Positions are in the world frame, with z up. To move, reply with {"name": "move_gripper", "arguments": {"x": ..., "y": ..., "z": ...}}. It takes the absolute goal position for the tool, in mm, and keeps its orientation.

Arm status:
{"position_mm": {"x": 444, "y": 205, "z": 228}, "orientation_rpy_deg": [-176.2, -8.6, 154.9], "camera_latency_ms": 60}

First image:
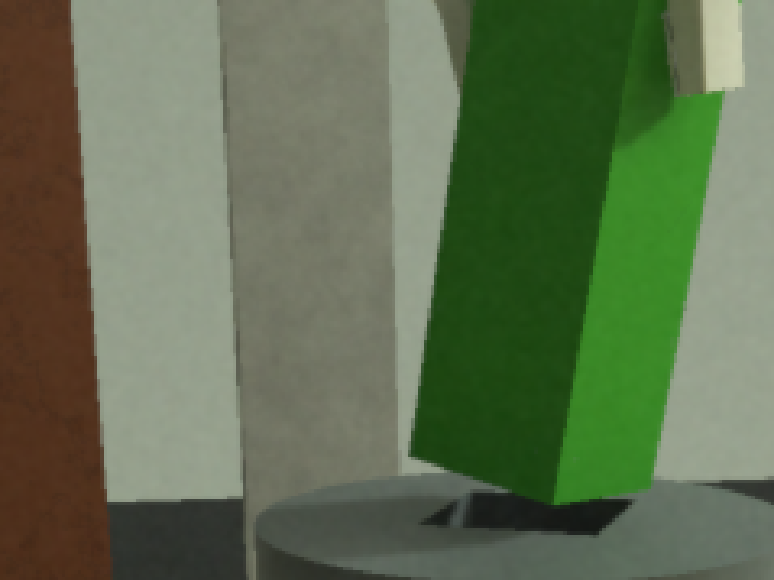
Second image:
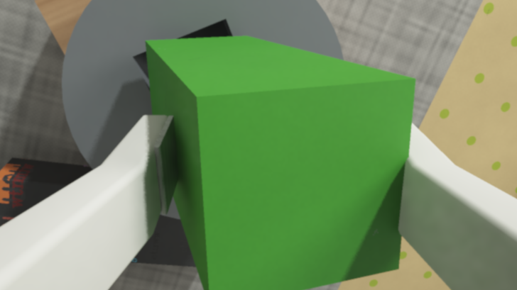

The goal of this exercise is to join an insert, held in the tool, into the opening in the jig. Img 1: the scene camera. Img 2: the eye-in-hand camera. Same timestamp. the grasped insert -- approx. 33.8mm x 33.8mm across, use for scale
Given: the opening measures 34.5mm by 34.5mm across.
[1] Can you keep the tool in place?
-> {"name": "move_gripper", "arguments": {"x": 444, "y": 205, "z": 228}}
